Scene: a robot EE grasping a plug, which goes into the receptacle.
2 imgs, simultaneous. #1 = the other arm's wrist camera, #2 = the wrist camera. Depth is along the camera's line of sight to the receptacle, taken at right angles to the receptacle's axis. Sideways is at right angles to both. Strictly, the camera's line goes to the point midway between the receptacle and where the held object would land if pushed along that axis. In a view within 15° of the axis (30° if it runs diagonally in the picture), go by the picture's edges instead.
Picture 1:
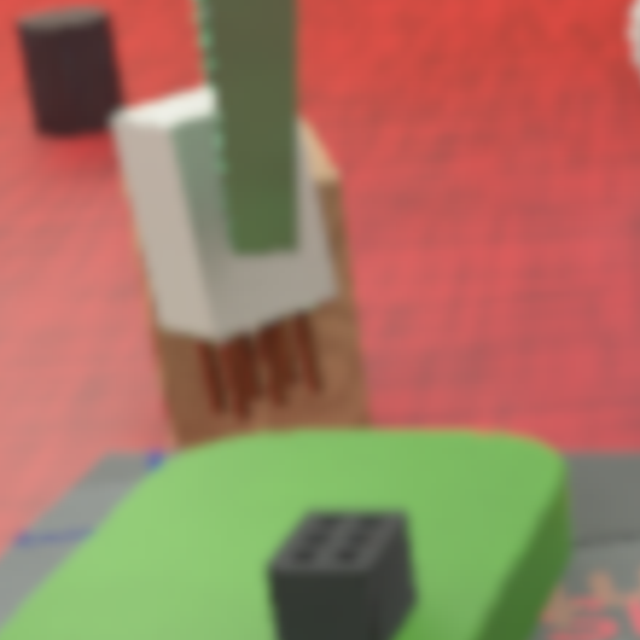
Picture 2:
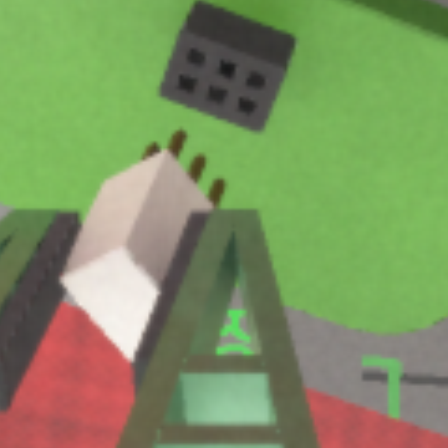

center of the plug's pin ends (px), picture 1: (269, 402)
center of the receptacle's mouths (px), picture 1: (337, 537)
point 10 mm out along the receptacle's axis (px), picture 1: (321, 423)
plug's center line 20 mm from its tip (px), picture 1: (215, 157)
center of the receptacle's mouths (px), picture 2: (221, 82)
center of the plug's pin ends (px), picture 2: (187, 164)
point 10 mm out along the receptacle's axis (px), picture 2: (203, 125)
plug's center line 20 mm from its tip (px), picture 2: (139, 279)
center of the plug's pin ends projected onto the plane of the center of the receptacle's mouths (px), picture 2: (209, 113)
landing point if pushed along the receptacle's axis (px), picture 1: (288, 536)
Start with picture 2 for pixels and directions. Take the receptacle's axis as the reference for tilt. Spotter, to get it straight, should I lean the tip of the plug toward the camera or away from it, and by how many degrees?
Away from the camera, 4°
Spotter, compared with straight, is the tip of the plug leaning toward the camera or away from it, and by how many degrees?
Toward the camera, 4°
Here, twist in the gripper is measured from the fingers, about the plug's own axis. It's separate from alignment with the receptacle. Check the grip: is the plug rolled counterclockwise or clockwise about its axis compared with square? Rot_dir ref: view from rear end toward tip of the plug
counterclockwise
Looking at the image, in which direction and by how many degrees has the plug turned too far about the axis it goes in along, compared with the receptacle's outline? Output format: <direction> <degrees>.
clockwise 37
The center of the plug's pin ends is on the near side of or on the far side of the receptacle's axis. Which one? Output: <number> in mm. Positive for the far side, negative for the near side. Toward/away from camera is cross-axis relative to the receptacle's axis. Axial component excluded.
4.2
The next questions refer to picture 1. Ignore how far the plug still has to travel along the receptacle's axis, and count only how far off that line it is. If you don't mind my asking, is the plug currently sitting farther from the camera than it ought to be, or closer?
farther
